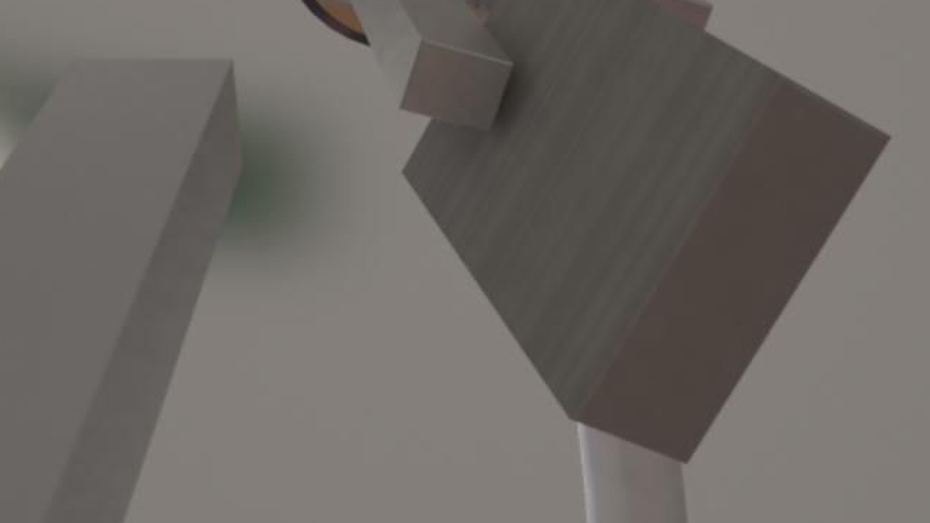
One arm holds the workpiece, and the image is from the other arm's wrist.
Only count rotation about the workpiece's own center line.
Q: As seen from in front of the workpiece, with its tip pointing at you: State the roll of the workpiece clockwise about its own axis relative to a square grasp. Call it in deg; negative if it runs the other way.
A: 12

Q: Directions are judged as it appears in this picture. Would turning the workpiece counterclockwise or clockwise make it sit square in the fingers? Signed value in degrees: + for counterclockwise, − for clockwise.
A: 12
